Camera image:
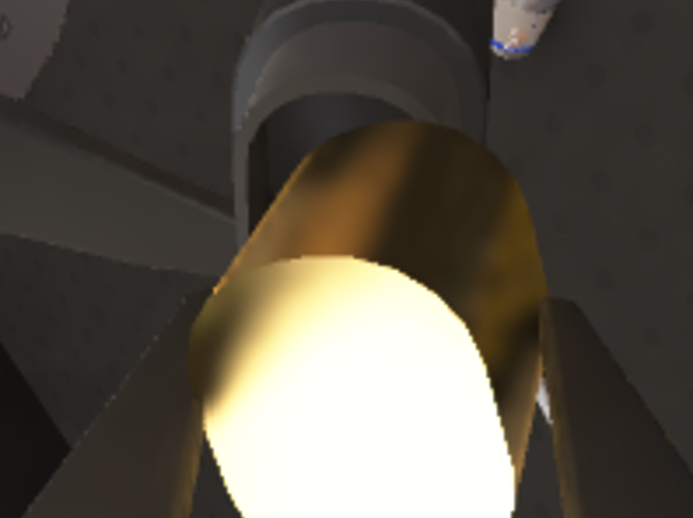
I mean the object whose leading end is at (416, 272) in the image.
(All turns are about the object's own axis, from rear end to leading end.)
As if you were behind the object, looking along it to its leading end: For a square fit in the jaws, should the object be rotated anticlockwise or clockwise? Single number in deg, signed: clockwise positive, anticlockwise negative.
17
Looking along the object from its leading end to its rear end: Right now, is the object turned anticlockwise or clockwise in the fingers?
clockwise
